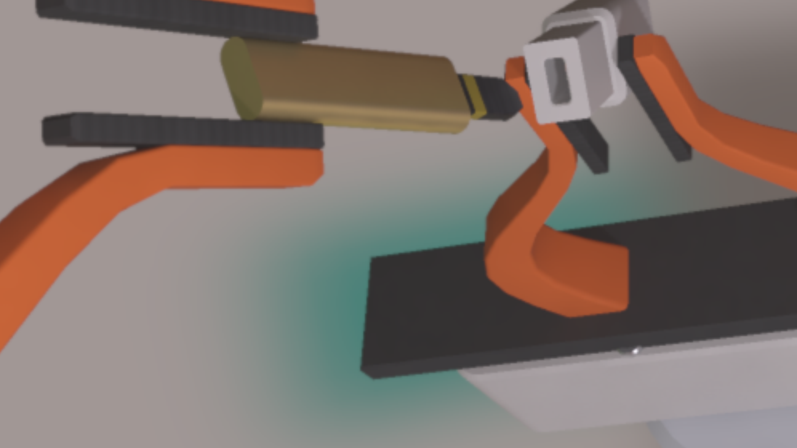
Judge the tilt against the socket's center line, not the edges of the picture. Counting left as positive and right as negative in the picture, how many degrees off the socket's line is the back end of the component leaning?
22°
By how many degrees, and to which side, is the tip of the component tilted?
22° to the right
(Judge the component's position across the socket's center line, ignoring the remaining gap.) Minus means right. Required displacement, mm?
-3.3 mm
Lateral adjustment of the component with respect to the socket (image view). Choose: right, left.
Right
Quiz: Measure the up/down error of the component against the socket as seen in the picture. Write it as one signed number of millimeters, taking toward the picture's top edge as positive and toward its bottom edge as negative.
-1.3 mm
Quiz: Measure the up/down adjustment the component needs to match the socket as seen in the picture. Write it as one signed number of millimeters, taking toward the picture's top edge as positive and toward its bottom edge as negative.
+1.3 mm
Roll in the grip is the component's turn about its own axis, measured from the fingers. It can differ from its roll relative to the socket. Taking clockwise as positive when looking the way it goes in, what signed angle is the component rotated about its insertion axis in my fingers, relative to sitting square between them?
-21°
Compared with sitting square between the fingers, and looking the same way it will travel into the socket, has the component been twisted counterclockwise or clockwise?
counterclockwise
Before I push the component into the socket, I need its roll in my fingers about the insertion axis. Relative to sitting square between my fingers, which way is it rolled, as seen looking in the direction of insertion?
Counterclockwise
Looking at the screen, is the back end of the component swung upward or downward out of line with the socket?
upward
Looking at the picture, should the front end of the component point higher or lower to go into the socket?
higher
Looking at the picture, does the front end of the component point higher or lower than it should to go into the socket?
lower
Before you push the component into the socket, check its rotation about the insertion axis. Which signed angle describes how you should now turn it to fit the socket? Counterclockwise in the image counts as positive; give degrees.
-21°
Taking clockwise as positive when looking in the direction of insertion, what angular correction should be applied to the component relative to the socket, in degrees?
21°
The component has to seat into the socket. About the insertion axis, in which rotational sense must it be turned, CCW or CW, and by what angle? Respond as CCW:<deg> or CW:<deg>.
CW:21
